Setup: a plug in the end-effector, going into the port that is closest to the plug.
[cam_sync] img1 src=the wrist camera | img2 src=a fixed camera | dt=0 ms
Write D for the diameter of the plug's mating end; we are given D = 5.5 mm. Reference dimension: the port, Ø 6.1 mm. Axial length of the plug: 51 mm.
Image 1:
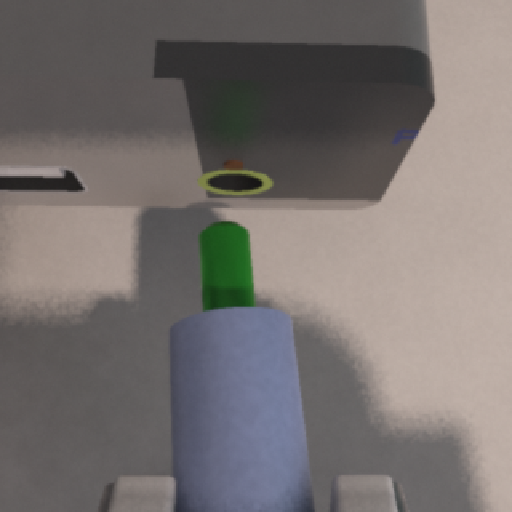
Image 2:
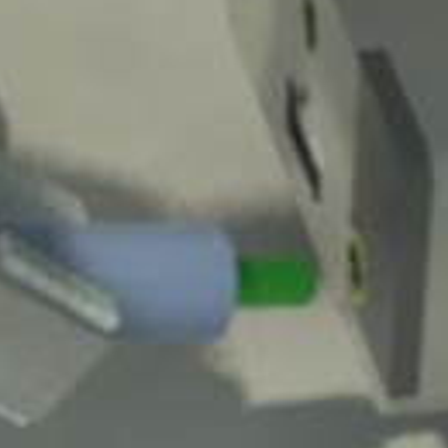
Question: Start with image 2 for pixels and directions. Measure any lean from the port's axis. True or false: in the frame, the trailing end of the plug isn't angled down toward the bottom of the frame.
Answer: True
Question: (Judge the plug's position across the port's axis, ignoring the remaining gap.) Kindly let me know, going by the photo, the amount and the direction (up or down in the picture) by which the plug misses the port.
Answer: Down, 1 mm
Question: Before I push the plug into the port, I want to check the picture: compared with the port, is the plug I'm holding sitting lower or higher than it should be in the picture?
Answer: lower
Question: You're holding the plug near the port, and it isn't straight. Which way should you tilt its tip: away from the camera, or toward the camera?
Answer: toward
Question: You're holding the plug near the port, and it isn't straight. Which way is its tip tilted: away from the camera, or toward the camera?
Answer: away
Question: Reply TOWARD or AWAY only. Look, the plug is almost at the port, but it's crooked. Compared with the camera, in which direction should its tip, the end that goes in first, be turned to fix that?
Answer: TOWARD
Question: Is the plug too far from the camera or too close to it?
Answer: Too far from the camera, by 2 mm.
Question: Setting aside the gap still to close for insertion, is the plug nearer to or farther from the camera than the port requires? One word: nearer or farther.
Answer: farther
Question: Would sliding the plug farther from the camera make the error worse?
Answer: Yes
